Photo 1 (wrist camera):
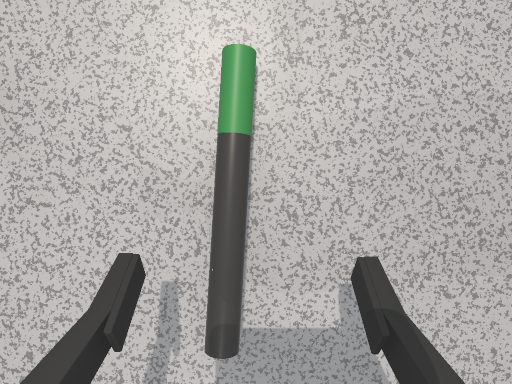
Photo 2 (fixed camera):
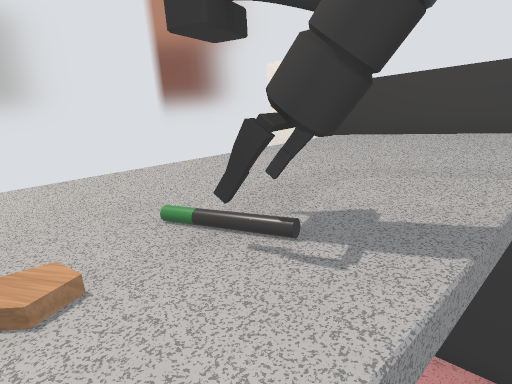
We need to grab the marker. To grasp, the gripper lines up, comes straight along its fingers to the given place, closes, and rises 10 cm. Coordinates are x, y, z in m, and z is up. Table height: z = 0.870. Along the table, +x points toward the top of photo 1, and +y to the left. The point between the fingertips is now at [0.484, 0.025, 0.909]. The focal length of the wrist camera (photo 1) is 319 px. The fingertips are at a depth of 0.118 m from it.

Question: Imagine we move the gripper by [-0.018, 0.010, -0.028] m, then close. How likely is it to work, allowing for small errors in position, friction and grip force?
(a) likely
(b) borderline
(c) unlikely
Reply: a

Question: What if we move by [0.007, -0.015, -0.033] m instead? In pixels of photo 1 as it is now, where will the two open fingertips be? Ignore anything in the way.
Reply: [197, 236] and [361, 238]
